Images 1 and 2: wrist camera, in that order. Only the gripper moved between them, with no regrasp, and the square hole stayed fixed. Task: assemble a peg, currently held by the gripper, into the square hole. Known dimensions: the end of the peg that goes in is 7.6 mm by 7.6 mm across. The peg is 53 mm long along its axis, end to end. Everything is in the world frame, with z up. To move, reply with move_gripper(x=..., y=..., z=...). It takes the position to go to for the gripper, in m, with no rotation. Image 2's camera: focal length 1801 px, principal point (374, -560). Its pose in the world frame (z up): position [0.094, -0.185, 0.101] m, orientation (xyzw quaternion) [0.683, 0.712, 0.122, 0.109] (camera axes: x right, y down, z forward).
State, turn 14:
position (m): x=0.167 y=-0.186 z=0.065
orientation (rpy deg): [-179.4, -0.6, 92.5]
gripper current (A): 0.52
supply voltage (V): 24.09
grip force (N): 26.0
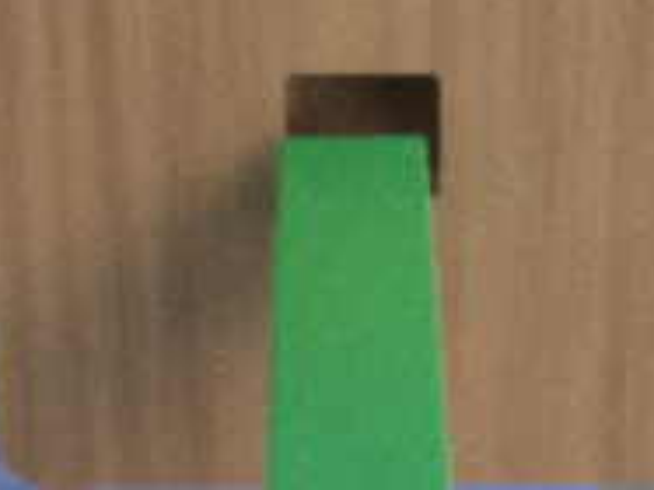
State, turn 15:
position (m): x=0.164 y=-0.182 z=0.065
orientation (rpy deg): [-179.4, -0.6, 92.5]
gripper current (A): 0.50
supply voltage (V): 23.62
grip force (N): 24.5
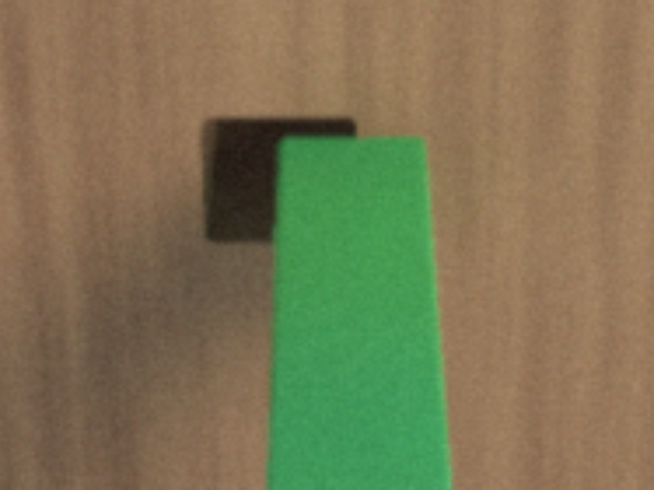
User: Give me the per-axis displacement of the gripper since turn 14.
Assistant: x=-0.003 y=0.004 z=0.000
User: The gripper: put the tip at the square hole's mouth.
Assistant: move_gripper(x=0.163, y=-0.186, z=0.065)
